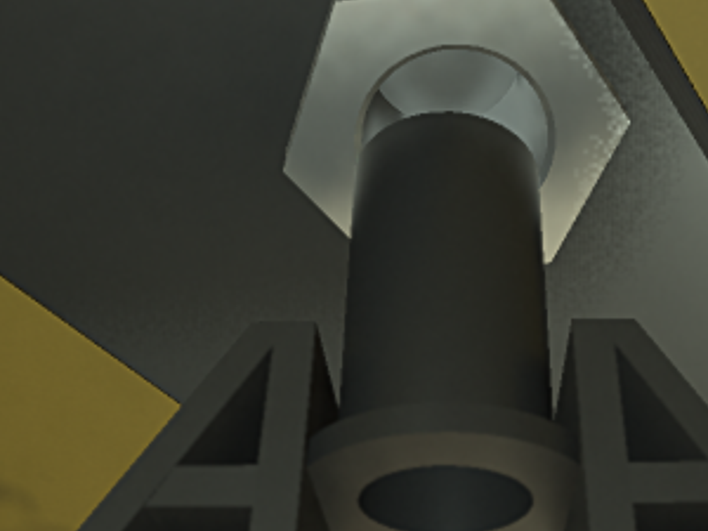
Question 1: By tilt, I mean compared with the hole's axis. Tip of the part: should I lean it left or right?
Left.
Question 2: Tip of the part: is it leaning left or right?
Right.
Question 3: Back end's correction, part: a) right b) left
a
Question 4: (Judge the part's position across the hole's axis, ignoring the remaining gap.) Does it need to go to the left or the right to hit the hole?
right
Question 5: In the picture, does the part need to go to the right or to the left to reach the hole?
It needs to go to the right.
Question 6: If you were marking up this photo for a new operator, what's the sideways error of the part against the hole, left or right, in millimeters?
Left, 1.0 mm
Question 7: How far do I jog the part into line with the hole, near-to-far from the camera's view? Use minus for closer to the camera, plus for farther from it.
-1.9 mm
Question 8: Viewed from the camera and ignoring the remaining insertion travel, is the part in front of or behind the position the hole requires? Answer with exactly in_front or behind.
behind
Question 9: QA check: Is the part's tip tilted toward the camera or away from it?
The tip is tilted 17° toward the camera.
